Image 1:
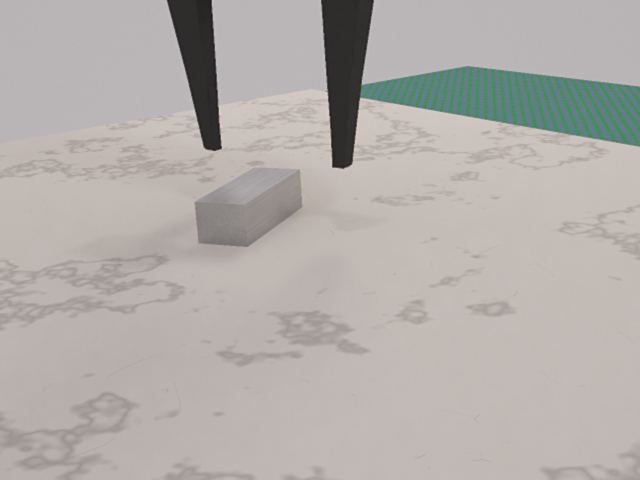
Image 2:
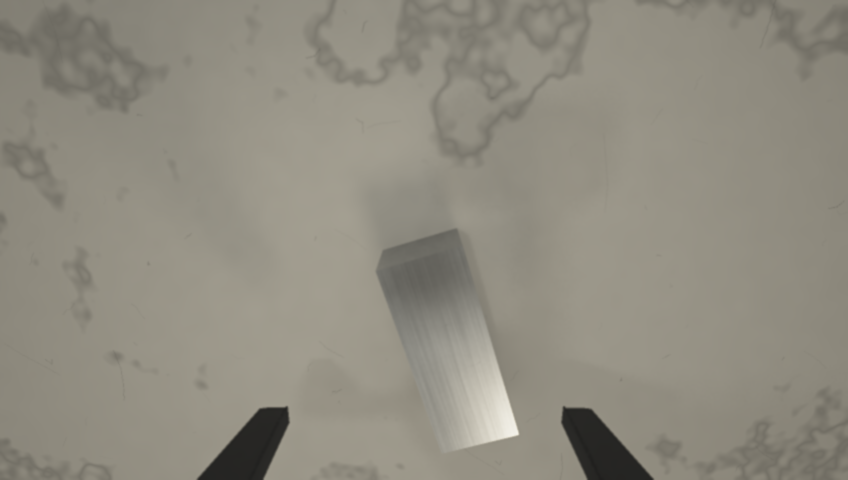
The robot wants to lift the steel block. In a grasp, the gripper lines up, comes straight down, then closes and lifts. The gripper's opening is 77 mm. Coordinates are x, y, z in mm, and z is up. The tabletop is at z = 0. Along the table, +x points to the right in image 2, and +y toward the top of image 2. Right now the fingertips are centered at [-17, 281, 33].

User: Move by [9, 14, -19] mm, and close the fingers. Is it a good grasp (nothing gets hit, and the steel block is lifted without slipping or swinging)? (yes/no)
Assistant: yes

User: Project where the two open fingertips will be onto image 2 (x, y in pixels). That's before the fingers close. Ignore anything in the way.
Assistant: [333, 335] and [575, 336]

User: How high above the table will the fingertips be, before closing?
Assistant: 14 mm
